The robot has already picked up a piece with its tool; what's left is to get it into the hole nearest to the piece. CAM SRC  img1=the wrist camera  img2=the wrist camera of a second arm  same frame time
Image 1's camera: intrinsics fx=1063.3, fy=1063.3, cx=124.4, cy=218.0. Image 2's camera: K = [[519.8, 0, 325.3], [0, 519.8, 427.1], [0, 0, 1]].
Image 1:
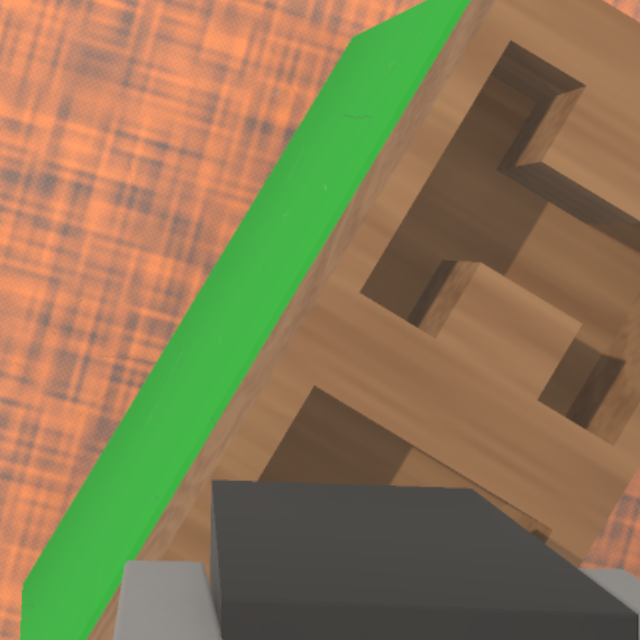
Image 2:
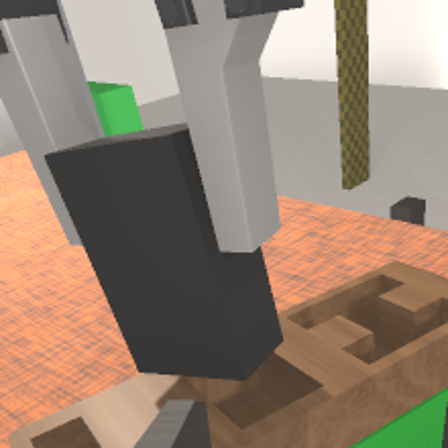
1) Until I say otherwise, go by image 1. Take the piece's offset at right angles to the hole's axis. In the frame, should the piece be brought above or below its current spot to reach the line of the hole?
Above
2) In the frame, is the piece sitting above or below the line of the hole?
Below
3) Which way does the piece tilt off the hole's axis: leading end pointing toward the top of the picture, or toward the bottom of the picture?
down
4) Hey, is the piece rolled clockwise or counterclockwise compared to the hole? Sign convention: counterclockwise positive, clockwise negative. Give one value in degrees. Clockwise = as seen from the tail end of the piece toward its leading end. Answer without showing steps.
30
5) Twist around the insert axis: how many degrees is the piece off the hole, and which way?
30°, counterclockwise
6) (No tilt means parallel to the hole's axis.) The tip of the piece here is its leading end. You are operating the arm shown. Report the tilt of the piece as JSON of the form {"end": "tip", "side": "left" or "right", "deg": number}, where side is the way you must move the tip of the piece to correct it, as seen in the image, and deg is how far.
{"end": "tip", "side": "left", "deg": 4}
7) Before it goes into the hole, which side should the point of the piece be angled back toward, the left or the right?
It should be angled back toward the left.
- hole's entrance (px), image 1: x=387, y=535
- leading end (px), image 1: x=339, y=562
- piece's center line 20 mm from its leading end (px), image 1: x=358, y=599
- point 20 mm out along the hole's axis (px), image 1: x=421, y=572
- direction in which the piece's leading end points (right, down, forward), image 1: [0.07, 0.06, 1.00]
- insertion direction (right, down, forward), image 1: [0.00, 0.02, 1.00]
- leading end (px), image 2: x=211, y=357
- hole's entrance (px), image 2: x=245, y=377
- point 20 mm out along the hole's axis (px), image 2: x=231, y=323
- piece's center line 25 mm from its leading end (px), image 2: x=186, y=283
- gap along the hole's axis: 8.0 mm
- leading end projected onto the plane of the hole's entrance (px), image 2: x=217, y=377
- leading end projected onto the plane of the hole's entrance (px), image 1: x=329, y=547
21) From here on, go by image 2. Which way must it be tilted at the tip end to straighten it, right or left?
left
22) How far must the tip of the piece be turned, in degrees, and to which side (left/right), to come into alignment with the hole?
2 degrees, left
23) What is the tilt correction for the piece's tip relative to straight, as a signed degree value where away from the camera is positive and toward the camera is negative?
+4°
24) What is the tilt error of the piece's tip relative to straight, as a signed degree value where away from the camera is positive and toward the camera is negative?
-4°
